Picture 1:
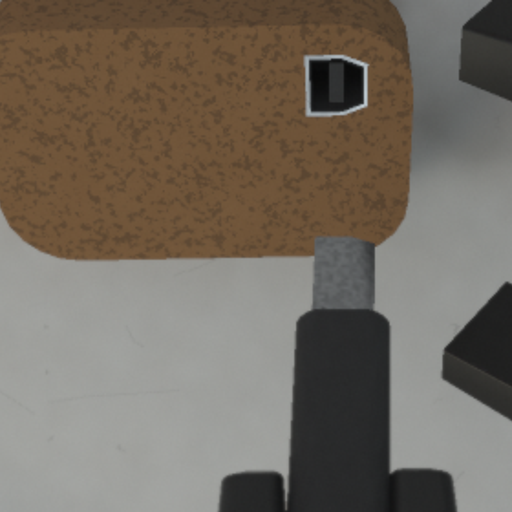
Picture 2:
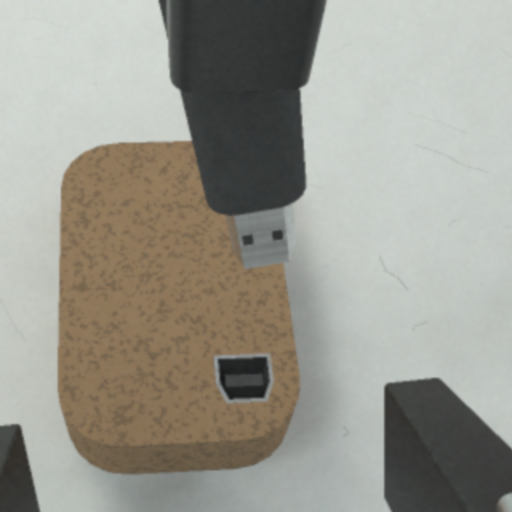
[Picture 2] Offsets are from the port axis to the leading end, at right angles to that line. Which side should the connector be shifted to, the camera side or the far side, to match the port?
The far side, 0.8 mm.
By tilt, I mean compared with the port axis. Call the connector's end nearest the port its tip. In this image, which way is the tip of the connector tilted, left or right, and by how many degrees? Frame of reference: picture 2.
Right, 12 degrees
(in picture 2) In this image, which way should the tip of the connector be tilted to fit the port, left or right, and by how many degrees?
Left, 12 degrees
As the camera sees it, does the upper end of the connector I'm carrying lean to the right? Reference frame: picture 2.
No
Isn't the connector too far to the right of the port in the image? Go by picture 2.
No
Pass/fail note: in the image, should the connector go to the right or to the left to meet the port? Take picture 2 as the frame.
To the right
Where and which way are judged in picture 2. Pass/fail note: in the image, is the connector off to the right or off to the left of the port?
Off to the left
